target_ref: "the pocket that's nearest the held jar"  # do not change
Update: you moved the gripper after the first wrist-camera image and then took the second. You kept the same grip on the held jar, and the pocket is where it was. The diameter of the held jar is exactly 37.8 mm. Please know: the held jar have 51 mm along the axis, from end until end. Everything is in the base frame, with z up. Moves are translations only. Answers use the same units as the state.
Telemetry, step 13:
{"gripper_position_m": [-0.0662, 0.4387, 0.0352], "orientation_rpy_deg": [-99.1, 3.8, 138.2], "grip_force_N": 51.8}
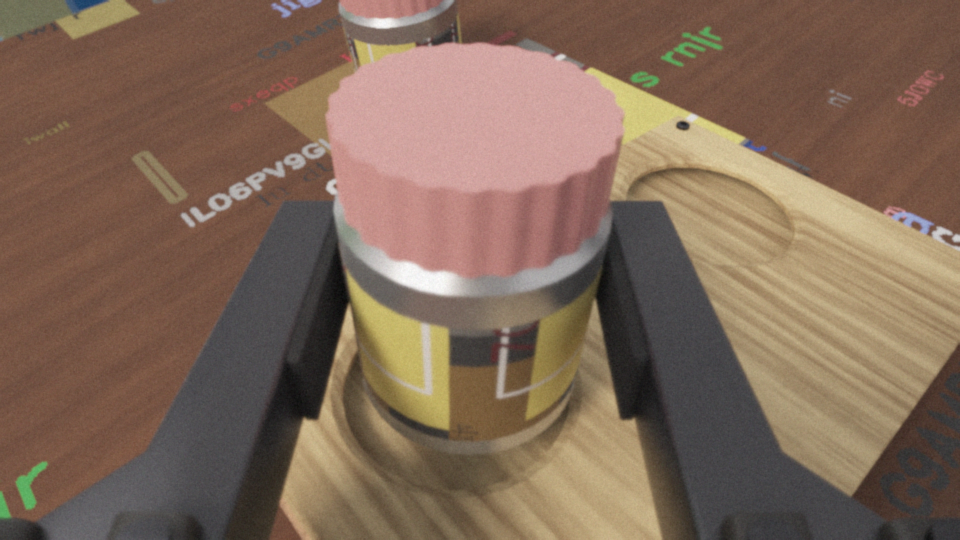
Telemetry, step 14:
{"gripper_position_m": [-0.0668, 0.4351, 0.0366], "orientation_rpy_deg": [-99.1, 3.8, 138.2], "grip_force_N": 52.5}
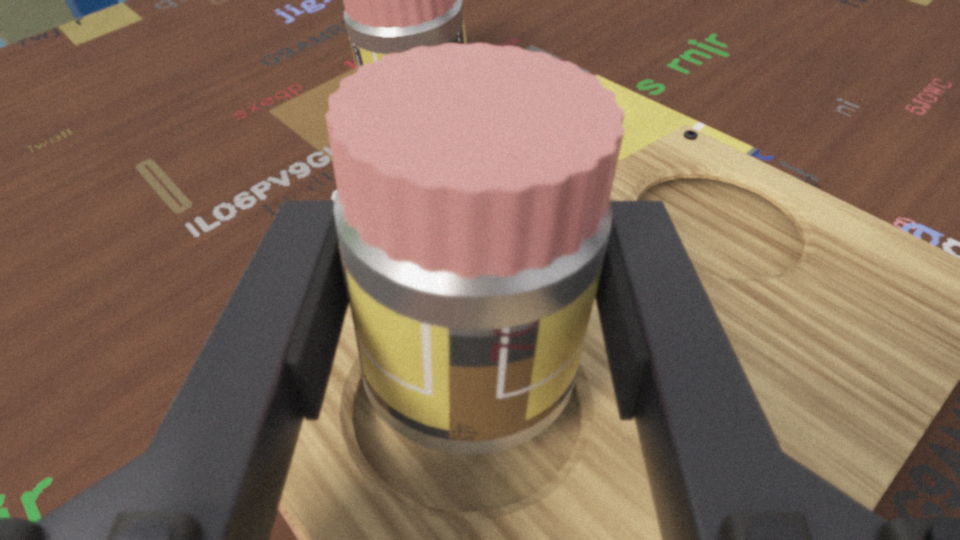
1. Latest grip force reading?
52.5 N
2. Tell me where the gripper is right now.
[-0.0668, 0.4351, 0.0366]
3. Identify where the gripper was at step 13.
[-0.0662, 0.4387, 0.0352]
